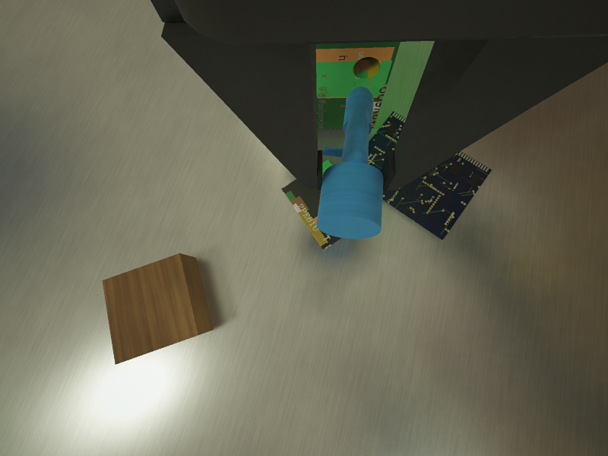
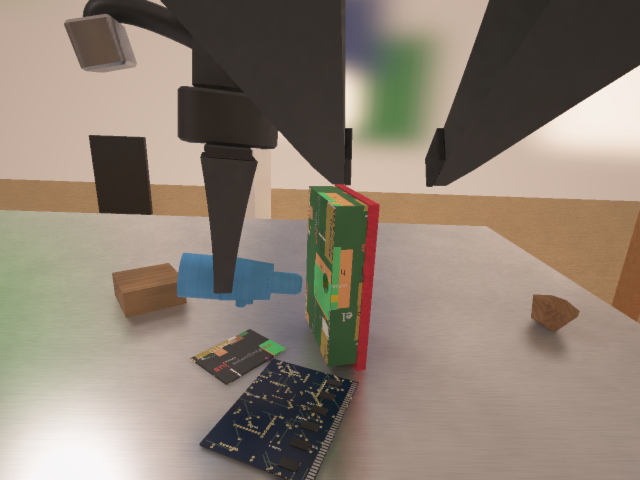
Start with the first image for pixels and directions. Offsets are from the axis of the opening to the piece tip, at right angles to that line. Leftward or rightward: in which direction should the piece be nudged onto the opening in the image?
Rightward
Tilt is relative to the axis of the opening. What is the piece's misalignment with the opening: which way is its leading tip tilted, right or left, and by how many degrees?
Right, 4 degrees
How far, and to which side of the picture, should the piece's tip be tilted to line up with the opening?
4° to the left
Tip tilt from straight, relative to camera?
8° away from the camera.
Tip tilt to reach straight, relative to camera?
8° toward the camera.
